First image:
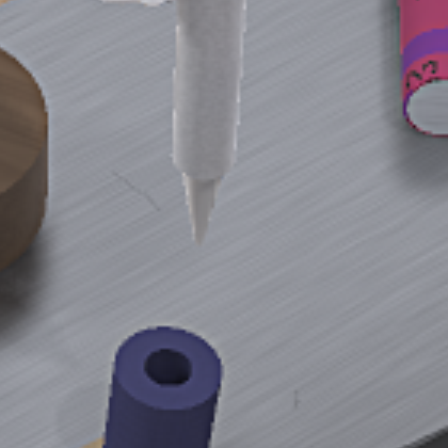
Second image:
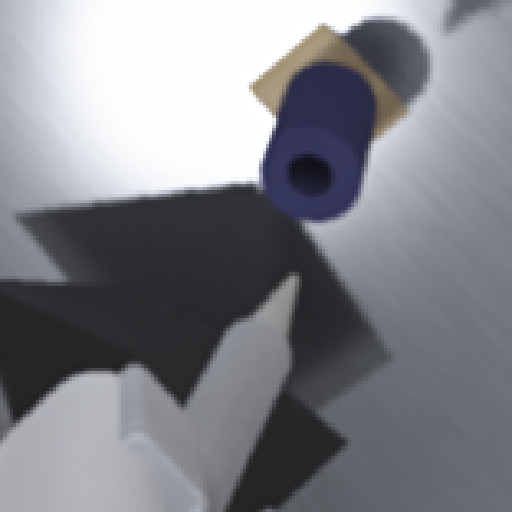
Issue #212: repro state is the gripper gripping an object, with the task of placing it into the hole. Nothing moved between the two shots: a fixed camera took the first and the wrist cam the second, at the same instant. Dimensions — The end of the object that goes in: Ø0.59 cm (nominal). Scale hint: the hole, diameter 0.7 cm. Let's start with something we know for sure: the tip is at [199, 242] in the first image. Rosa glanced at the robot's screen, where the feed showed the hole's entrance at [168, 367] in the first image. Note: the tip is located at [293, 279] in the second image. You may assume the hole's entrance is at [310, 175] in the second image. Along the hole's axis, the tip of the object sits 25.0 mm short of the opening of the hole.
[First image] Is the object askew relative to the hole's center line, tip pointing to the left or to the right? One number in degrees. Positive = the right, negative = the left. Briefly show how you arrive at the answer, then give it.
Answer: Tip at [199, 242]
30 mm back along its center line: [207, 92]
If it were straight, that would be at [225, 79]
The difference has a component of 16.2 px to the left
At about 7.95 px/mm, that's 16.2 / 7.95 = 2.0 mm
Its rear end leans asin(2.0 / 30) = 4° that way, so its tip points to the right
=> +4
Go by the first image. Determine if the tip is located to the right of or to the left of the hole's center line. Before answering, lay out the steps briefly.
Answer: Tip at [199, 242], hole at [168, 367]
Gap along the axis ≈ 25.0 mm
Pushed straight in, it lands at [179, 362]
Its miss has a component of 10.1 px to the right
Scale that way ≈ 7.02 px/mm
Offset = 10.1 / 7.02 = 1.4 mm
=> right
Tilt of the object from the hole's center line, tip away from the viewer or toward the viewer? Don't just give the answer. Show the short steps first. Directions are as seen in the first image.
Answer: Tip at [199, 242]
30 mm back along its center line: [207, 92]
If it were straight, that would be at [225, 79]
The difference has a component of 15.0 px toward the viewer
At about 5.39 px/mm, that's 15.0 / 5.39 = 2.8 mm
Its rear end leans asin(2.8 / 30) = 5° that way, so its tip points away from the viewer
=> away
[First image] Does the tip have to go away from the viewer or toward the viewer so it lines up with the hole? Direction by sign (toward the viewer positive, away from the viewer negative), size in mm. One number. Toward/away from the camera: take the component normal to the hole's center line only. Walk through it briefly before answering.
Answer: The first image: tip at [199, 242], hole at [168, 367]
The second image: tip at [293, 279], hole at [310, 175]
Let g be the gap along the axis, d the offset away from the first image's camera, and s the offset to the right in the first image
s ≈ 1.4 mm
In the first image it looks 17.4 mm out along the axis: 0.66 g + 0.76 d = 17.4
In the second image it looks 1.7 mm across the axis (right is positive): 0.97 d + 0.26 s = 1.7
Solving: g = 24.8 mm, d = 1.4 mm
=> +1.4
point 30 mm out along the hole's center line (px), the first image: [191, 221]
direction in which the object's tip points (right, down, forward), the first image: [0.00, 0.60, 0.80]
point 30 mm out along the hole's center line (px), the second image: [277, 289]
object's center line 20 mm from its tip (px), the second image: [252, 360]
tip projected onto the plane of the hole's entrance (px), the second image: [319, 185]
